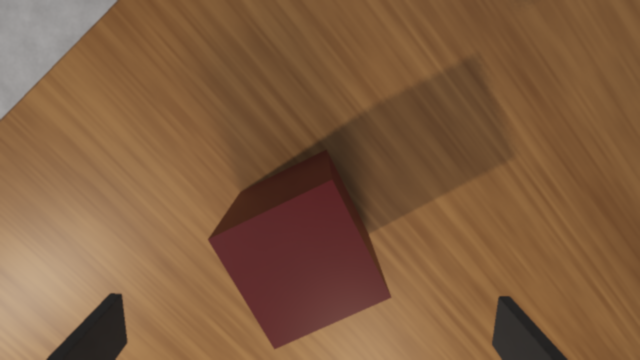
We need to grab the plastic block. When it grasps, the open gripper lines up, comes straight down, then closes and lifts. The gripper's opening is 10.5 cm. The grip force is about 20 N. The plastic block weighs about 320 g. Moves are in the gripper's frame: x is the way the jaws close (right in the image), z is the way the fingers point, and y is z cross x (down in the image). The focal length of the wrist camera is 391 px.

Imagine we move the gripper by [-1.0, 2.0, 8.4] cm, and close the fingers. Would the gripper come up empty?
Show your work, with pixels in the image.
Open fingertips: [187, 254] and [395, 256]
Their height above the table: 7.1 cm
Way in: clear.
The fingers overlap it by 1.2 cm from their tips.
Width at the pads: 7.8 cm
Once gripped, the pads press on it about 20° from head-on.
Weight: about 320 g
Center of mass: [303, 236], 0.2 cm horizontally from the middle of where it's gripped
The pads can hold that.
Answer: No.

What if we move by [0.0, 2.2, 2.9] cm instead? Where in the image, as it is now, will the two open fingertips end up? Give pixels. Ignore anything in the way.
[168, 325] and [452, 327]

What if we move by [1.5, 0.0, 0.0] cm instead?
[180, 316] and [545, 319]

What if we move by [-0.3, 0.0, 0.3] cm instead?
[120, 310] and [476, 312]

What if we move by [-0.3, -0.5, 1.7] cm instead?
[141, 271] and [463, 273]

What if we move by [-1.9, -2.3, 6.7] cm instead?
[148, 181] and [389, 184]

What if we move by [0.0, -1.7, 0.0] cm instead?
[120, 261] and [501, 264]
